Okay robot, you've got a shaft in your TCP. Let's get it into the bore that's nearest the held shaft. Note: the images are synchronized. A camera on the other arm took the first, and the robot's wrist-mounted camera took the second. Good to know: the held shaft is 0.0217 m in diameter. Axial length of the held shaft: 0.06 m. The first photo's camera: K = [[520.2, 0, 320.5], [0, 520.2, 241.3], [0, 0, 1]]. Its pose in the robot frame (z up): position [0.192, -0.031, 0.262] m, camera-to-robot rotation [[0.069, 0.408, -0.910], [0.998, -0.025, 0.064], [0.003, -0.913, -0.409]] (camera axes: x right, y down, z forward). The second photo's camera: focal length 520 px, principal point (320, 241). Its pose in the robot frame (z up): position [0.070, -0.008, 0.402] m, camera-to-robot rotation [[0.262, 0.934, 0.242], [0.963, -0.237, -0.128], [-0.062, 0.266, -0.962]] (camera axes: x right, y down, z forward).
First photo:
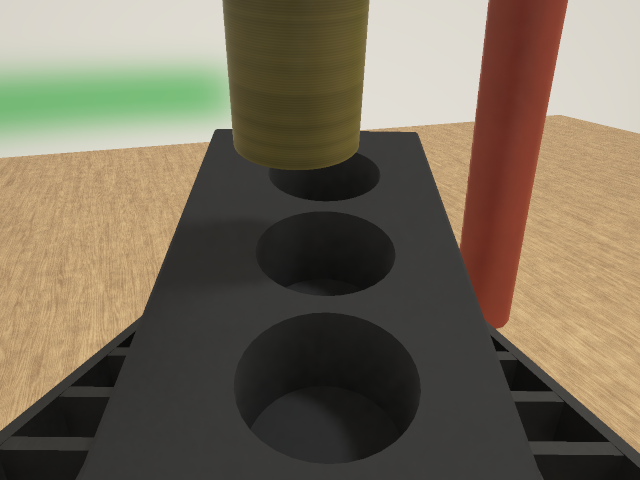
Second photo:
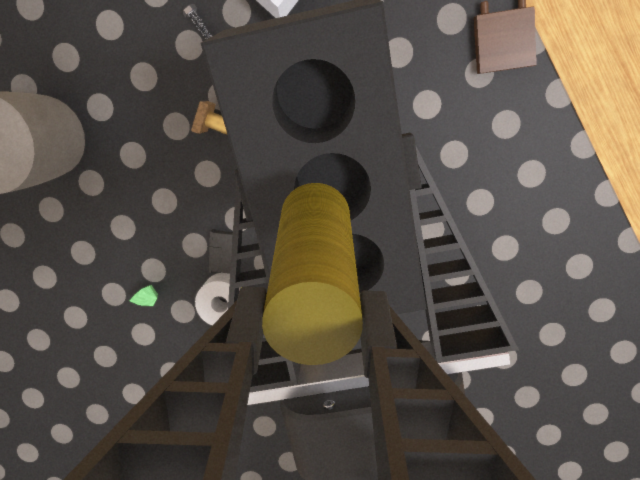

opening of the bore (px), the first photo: (325, 249)
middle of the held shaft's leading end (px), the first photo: (296, 140)
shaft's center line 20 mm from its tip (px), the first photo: (296, 18)
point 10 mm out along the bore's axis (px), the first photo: (326, 206)
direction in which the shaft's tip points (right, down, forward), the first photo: [-0.02, 0.81, 0.58]
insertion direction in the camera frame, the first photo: [-0.02, 0.81, 0.59]
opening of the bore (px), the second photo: (332, 190)
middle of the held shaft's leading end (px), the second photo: (315, 215)
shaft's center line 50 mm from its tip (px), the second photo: (313, 300)
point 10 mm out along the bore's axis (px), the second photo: (332, 201)
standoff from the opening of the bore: 22.3 mm
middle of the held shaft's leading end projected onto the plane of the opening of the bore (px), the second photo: (316, 189)
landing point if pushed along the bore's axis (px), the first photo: (297, 244)
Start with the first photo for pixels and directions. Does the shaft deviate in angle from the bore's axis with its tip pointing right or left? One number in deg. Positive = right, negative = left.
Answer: -0.4
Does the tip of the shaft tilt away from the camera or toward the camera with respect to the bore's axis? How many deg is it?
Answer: toward, 0.7 deg
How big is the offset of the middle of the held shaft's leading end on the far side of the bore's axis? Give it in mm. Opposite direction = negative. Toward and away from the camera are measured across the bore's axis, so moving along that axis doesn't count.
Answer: 1.5
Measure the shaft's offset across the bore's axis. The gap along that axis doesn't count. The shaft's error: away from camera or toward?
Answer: Away from the camera.
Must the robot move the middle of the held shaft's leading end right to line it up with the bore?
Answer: yes
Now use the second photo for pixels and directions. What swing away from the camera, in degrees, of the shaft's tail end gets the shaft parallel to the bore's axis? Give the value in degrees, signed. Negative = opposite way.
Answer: 0.8
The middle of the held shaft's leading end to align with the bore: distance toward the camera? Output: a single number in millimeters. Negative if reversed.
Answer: -0.3
